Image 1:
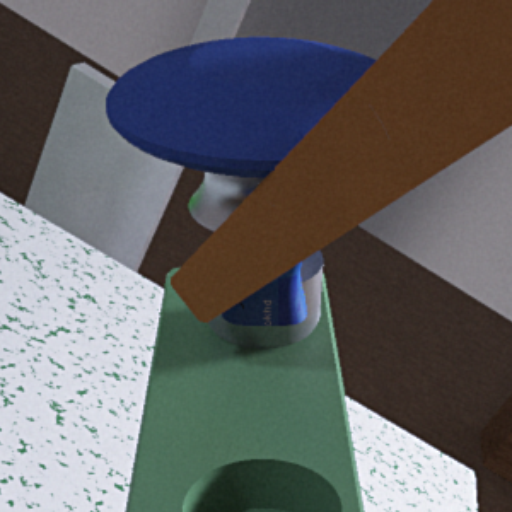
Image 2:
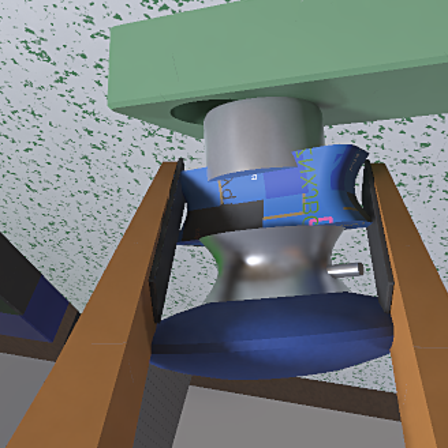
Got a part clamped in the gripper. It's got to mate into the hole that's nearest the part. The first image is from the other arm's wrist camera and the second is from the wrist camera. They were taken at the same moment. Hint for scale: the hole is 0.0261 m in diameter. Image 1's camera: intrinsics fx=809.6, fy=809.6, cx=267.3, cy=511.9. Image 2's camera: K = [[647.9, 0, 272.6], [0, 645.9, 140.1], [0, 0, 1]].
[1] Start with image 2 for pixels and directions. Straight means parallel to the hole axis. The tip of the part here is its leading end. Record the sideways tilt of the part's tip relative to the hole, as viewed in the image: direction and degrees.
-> Left, 4°
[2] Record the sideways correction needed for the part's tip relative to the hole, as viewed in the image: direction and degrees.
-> Right, 4°
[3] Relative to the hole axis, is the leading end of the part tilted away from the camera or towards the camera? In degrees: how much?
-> 3° away
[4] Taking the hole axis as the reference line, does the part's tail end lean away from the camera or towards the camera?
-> towards
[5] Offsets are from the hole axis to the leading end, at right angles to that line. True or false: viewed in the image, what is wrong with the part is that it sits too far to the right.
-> True
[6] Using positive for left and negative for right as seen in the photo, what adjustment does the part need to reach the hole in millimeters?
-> +7.2 mm
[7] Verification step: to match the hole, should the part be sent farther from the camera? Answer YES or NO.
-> YES
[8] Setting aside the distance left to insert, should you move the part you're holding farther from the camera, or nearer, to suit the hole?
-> Farther
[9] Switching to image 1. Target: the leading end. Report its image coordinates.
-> [262, 318]
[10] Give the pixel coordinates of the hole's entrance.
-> [257, 305]
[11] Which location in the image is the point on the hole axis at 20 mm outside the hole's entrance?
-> [257, 219]
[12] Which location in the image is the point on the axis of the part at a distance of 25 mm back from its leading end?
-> [263, 209]
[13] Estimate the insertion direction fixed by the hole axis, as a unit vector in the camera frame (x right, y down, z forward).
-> [-0.01, 0.76, 0.65]
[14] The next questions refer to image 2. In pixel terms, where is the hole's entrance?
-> [229, 114]
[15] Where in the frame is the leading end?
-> [262, 114]
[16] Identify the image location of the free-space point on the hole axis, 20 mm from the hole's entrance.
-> [228, 204]
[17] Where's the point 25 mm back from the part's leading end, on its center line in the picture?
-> [271, 230]
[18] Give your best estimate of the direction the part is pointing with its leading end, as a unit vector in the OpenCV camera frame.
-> [-0.08, -0.97, 0.23]
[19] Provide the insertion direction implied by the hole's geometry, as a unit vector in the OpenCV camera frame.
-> [-0.01, -0.98, 0.19]
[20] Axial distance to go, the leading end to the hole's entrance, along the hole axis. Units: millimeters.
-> 1.1 mm
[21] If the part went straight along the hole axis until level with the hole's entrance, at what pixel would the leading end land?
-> [262, 108]
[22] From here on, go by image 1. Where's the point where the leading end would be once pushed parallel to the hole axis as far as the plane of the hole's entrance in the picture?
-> [262, 322]
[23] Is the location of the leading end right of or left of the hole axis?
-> right
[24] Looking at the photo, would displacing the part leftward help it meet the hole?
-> Yes
